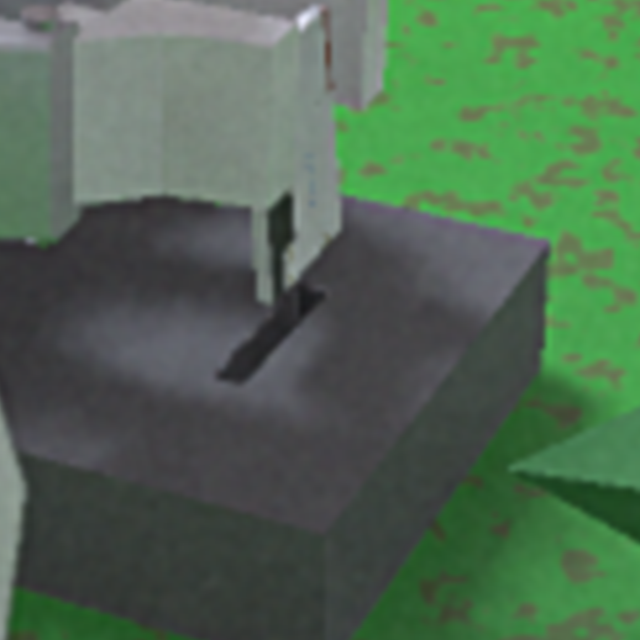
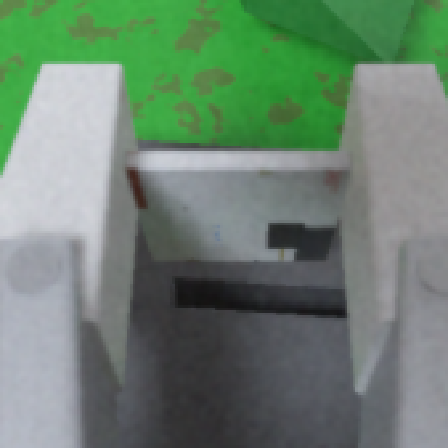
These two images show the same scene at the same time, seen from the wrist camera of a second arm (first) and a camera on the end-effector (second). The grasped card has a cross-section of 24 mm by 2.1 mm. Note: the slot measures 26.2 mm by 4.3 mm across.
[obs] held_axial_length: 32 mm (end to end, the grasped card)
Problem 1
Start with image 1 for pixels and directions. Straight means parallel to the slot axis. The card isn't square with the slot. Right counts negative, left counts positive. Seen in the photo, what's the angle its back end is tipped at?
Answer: 4°
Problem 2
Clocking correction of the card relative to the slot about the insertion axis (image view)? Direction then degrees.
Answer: CW 3 deg
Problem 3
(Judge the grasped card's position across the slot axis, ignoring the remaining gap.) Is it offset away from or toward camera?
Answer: Away
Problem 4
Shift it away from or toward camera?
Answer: Toward
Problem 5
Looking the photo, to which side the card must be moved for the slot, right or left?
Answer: Left
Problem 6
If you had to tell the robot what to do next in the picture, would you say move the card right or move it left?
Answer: I'd say move it left.
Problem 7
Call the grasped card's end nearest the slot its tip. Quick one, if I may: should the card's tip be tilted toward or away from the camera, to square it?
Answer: Away
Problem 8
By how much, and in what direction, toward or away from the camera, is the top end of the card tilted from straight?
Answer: 4° away from the camera
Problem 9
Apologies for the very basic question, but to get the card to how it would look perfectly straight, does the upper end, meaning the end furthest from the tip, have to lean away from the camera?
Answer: No
